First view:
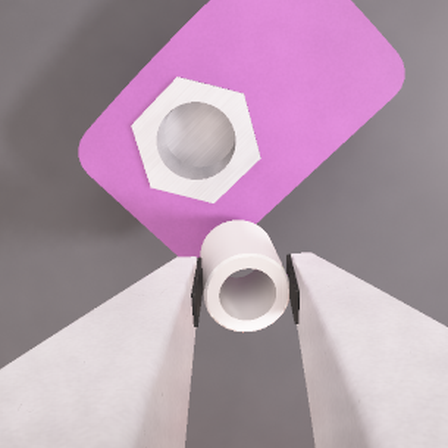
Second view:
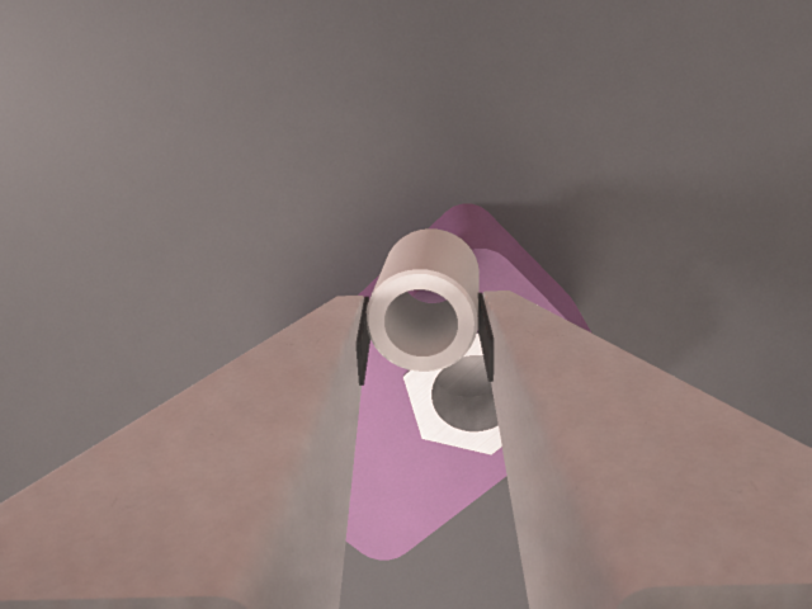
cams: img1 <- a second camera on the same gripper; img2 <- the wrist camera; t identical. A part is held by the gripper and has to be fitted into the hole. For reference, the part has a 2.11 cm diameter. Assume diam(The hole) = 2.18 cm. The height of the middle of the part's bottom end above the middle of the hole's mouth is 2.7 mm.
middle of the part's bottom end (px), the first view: [237, 255]
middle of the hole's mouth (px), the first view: [195, 141]
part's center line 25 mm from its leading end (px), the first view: [247, 293]
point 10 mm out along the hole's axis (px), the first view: [192, 147]
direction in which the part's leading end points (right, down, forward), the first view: [-0.09, -0.38, 0.92]
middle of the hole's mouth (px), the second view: [475, 394]
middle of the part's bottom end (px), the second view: [431, 274]
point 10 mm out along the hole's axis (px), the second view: [479, 416]
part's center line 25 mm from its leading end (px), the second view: [421, 321]
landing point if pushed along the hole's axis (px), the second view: [431, 270]
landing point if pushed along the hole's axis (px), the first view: [237, 251]
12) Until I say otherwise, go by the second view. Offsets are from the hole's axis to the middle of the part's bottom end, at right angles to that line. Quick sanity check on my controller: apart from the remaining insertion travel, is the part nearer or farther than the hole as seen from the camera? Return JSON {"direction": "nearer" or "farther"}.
{"direction": "nearer"}
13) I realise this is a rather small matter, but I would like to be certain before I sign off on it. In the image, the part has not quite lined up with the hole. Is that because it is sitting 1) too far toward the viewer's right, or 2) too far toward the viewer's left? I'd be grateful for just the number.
2
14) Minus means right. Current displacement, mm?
6.6 mm
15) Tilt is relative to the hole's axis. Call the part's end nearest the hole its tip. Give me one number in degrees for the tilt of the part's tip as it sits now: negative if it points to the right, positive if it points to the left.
-6°
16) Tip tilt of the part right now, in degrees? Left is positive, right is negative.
-6°
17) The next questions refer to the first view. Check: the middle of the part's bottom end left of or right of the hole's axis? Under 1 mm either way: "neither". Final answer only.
right
